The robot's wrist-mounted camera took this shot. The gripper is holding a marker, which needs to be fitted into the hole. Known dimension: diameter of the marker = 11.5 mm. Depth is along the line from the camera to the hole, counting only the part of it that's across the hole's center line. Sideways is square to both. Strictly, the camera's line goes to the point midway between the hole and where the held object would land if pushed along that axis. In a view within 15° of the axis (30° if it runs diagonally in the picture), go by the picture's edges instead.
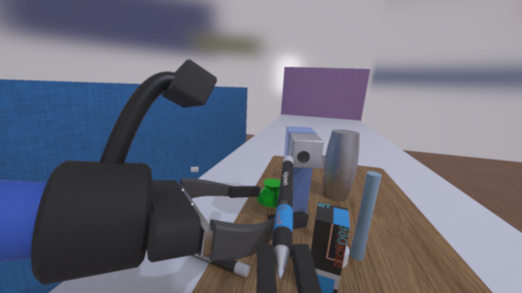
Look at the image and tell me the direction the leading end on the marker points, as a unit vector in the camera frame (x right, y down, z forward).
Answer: [0.15, -0.32, 0.94]
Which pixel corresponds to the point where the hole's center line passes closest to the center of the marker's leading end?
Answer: (304, 158)
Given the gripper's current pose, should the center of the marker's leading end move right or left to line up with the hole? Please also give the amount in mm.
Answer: right, 17.2 mm
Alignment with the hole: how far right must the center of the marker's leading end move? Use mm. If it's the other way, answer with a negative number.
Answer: 17.2
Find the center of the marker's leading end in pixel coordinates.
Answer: (288, 160)
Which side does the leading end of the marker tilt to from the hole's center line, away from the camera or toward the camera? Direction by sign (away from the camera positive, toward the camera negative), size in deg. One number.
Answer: 0
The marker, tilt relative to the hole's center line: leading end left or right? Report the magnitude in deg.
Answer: right, 7°
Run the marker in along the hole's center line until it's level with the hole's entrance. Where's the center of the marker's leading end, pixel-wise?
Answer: (287, 158)
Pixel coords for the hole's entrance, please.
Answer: (303, 157)
